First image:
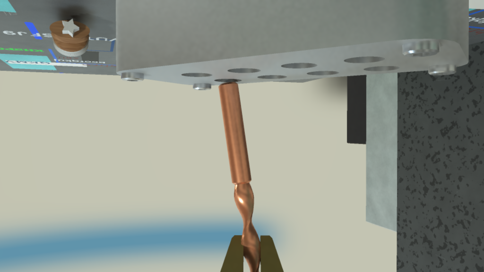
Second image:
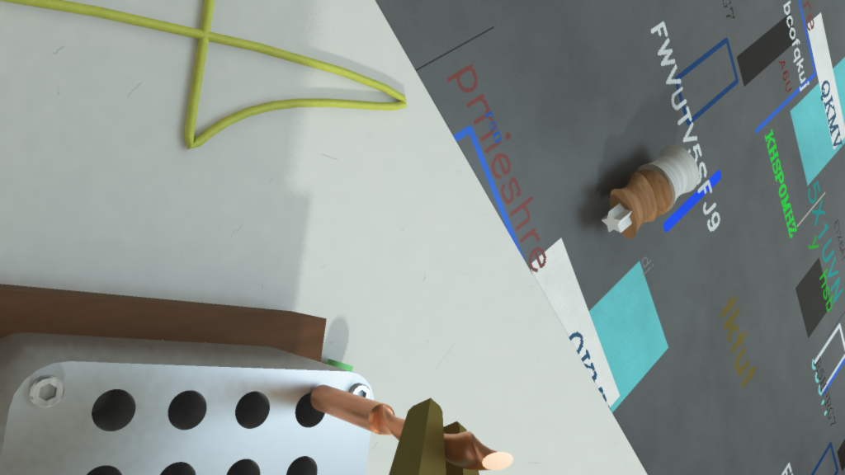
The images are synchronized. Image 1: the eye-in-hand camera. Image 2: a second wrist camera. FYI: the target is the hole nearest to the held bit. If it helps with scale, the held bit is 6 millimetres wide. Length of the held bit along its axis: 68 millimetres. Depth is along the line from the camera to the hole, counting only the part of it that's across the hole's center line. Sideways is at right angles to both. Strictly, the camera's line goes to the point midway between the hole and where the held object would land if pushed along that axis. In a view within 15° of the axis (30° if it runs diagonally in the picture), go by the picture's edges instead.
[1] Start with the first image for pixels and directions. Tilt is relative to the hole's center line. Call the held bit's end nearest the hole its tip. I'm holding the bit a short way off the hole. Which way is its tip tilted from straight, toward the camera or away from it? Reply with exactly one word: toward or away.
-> away
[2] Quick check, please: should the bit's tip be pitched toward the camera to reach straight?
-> Yes
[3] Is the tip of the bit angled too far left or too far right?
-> Too far left
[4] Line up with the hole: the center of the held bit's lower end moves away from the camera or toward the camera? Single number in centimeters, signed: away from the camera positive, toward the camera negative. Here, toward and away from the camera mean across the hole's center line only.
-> -0.37
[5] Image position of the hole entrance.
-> x=228, y=80
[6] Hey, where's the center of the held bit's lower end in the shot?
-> x=227, y=83
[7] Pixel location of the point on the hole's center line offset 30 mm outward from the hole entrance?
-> x=228, y=182
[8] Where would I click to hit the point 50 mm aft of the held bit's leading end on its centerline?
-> x=251, y=247
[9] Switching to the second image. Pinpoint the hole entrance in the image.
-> x=310, y=409
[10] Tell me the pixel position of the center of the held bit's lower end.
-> x=321, y=397
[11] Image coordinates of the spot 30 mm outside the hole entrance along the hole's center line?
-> x=386, y=441
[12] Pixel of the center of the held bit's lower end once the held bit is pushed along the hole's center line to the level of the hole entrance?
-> x=320, y=396
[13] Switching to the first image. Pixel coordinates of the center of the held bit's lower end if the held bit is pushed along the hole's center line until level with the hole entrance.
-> x=227, y=81
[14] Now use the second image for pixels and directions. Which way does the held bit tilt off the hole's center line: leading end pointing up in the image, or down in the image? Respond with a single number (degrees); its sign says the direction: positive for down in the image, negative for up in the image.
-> +0.3
